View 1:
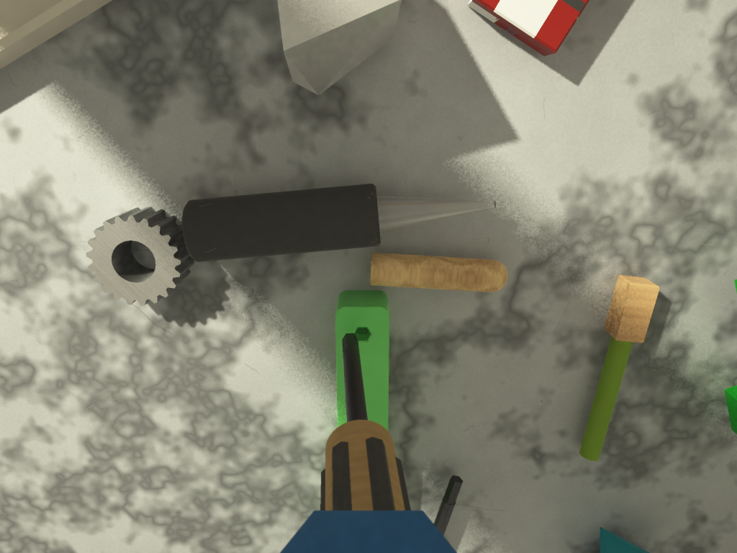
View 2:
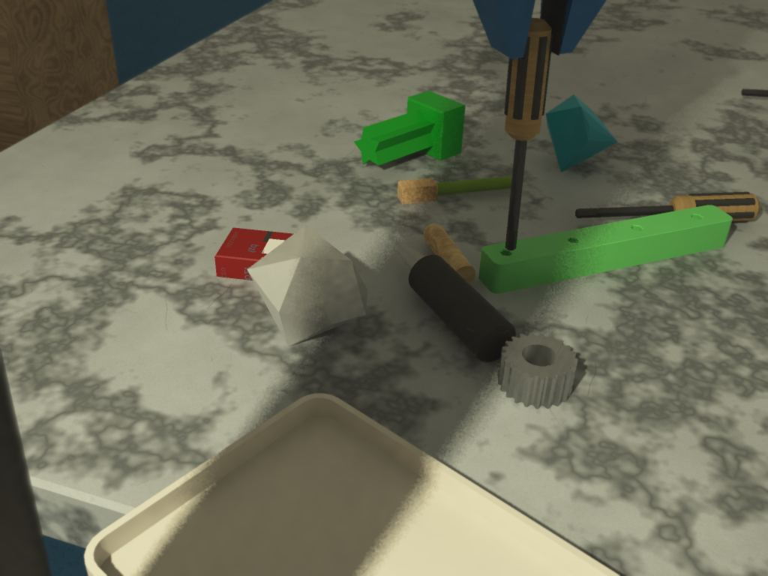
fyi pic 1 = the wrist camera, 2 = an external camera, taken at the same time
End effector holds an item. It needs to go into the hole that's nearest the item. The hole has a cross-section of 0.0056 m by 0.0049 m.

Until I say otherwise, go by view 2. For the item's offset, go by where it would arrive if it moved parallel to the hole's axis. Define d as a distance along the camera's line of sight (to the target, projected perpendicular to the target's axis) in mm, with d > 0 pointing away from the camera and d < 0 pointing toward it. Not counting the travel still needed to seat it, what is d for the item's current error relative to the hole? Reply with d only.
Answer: -3.5
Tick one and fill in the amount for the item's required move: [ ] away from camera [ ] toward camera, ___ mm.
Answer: Away from camera, 3.5 mm
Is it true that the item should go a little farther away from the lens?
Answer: Yes
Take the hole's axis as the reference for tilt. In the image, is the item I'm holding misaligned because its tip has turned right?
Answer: Yes
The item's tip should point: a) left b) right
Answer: a
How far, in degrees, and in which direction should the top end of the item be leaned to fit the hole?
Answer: 2° to the right
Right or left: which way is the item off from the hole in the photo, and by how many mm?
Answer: Right, 1.7 mm
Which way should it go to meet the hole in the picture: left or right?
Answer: Left
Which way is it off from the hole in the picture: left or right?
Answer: Right
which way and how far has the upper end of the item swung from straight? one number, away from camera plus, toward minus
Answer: +4°
